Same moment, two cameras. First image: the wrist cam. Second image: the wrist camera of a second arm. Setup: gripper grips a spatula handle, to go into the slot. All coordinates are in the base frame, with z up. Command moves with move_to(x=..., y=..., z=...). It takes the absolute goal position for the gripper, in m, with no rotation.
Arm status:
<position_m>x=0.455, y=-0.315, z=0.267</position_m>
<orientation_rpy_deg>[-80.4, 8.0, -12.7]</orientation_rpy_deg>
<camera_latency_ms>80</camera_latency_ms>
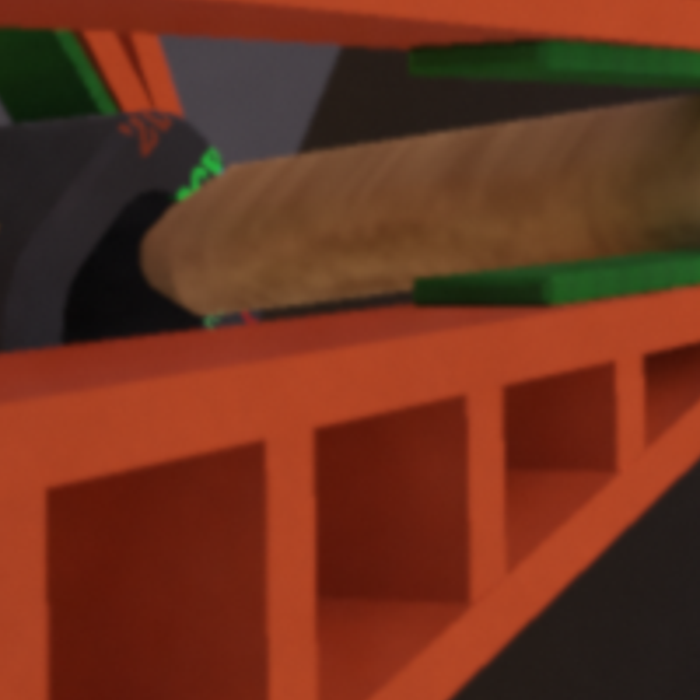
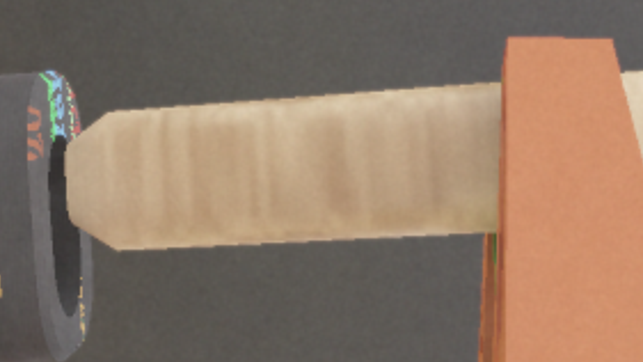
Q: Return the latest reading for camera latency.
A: 80 ms
